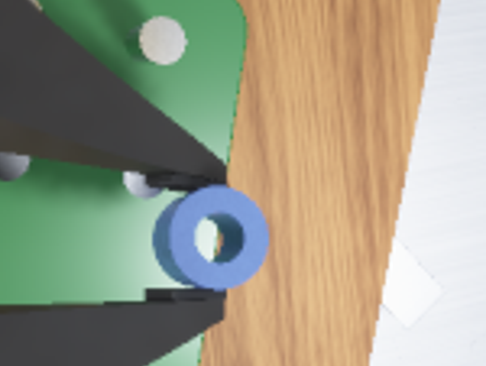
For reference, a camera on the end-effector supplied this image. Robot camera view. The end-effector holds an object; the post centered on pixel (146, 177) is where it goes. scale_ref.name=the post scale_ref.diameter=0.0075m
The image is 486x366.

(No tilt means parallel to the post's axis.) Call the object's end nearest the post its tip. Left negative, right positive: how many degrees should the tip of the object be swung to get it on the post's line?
8°
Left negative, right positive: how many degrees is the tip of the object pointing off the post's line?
-8°
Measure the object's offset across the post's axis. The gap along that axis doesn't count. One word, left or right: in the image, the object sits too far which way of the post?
right
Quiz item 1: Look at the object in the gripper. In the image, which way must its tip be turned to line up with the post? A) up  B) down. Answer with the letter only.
A
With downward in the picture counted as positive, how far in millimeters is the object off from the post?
+10.1 mm
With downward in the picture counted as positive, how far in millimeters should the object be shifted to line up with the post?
-10.1 mm
